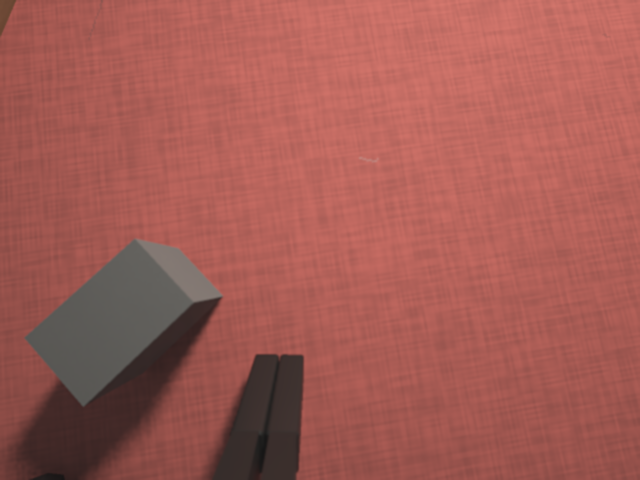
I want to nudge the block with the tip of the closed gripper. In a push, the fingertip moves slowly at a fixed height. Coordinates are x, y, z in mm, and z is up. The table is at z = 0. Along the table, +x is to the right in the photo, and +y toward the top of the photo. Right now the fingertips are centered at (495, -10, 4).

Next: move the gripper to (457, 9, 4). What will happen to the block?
It slides, and turns counterclockwise by about 25° (seen from above).

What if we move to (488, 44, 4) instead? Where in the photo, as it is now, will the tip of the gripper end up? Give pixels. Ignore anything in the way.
(263, 201)
